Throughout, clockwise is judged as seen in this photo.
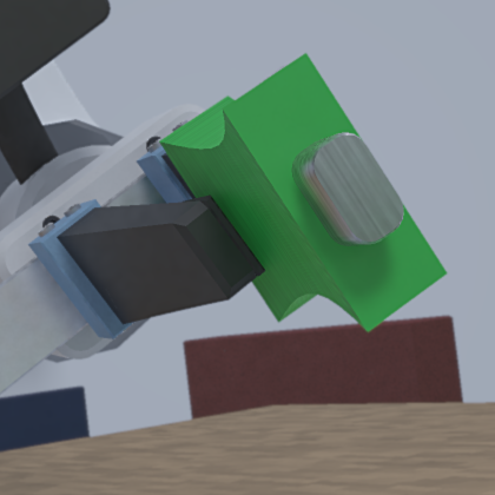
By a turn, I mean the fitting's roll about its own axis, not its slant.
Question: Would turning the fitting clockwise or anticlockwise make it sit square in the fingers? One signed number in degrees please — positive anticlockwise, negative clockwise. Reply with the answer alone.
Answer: 3.6
